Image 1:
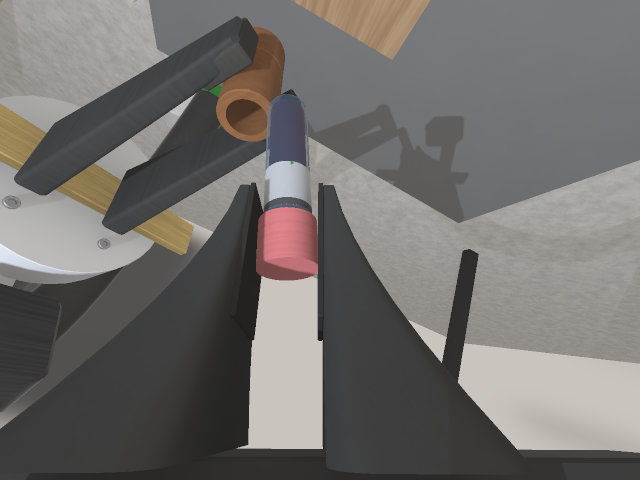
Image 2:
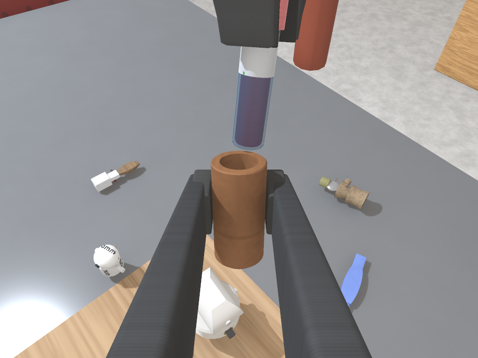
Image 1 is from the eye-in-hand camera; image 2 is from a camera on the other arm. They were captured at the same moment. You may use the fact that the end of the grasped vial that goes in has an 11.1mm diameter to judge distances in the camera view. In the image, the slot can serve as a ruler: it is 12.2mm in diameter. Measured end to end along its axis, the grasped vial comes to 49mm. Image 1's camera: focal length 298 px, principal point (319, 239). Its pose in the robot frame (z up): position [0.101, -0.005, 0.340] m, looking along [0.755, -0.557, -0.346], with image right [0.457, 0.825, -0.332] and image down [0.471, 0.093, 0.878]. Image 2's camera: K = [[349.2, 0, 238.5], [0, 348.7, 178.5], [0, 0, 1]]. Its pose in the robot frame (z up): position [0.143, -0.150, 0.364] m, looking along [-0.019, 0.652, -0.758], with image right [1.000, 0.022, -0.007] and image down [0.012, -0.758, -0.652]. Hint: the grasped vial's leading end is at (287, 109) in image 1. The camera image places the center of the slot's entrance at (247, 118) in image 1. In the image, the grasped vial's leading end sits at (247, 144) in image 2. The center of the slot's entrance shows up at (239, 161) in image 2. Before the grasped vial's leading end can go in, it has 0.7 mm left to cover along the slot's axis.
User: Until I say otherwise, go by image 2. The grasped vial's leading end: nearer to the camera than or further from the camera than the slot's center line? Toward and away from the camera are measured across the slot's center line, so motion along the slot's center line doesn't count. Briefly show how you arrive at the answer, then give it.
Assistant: Image 2: tip at (247, 144), slot at (239, 161)
Image 1: tip at (287, 109), slot at (247, 118)
Let g be the gap along the axis, d the offset away from image 2's camera, and s the offset to the right in image 2
s ≈ 2.8 mm
In image 2 it looks 5.7 mm out along the axis: 0.91 g + 0.42 d - 0.01 s = 5.7
In image 1 it looks -5.5 mm out along the axis: 0.61 g - 0.59 d + 0.52 s = -5.5
Solving: g = 0.6 mm, d = 12.4 mm
=> Further

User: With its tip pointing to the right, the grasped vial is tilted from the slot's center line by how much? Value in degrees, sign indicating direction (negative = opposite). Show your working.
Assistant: Tip at (247, 144)
30 mm back along its center line: (258, 53)
If it were straight, that would be at (248, 52)
The difference has a component of 9.9 px to the right
At about 3.29 px/mm, that's 9.9 / 3.29 = 3.0 mm
Its back end leans asin(3.0 / 30) = 6° that way, so its tip points to the left
=> -6
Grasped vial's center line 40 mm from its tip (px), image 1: (287, 233)
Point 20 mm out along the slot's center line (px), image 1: (237, 167)
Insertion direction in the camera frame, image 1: [0.00, -0.85, 0.53]
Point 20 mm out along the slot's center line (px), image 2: (239, 97)
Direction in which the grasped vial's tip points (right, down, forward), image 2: [-0.10, 0.88, 0.46]
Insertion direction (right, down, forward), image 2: [0.00, 0.89, 0.46]
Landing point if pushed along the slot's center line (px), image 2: (247, 146)
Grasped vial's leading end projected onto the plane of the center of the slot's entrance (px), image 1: (287, 108)
